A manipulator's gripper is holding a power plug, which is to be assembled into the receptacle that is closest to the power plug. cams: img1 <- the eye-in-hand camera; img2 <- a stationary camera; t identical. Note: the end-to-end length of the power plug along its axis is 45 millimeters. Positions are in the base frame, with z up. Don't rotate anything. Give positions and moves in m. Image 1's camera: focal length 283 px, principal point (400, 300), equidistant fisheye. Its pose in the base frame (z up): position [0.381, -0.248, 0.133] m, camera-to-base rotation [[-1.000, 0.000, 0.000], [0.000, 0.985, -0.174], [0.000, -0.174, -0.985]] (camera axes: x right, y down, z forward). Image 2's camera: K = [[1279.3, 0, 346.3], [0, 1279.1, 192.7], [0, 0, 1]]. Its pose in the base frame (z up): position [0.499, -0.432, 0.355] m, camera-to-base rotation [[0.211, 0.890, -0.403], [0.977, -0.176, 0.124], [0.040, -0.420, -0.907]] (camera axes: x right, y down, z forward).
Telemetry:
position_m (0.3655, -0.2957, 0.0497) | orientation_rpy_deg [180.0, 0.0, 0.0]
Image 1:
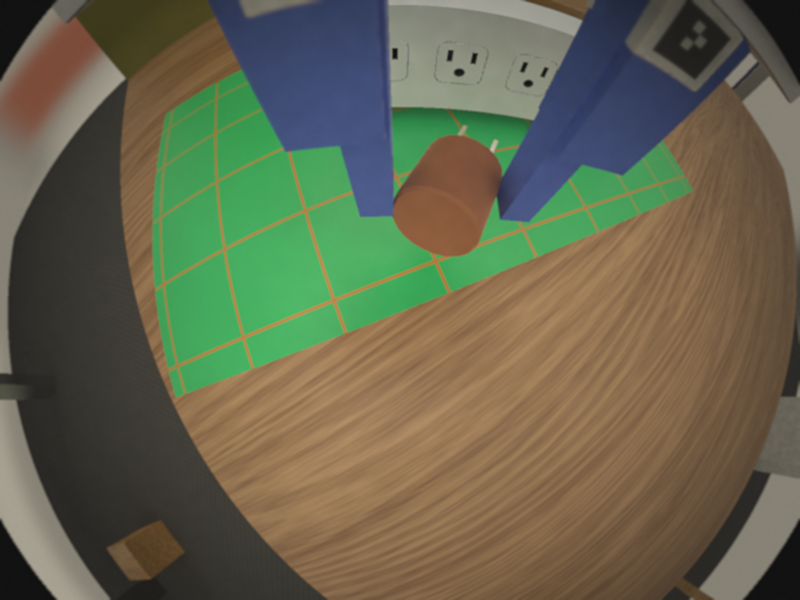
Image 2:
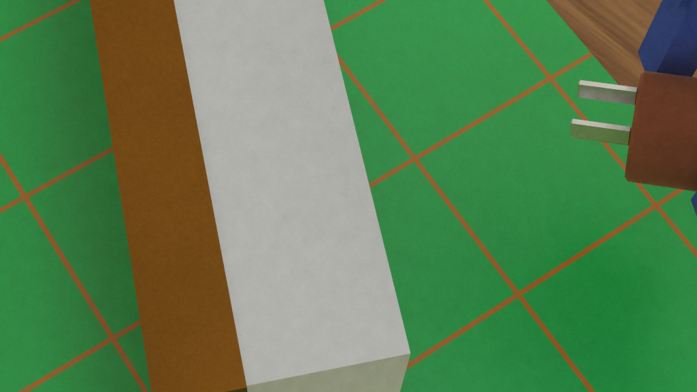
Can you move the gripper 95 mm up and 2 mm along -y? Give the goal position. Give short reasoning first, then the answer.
Now at (0.3655, -0.2957, 0.0497)
Move by (0.0000, -0.0020, 0.0950)
x: 0.3655 + 0.0000 = 0.3655
y: -0.2957 - 0.0020 = -0.2977
z: 0.0497 + 0.0950 = 0.1447
So: (0.3655, -0.2977, 0.1447)
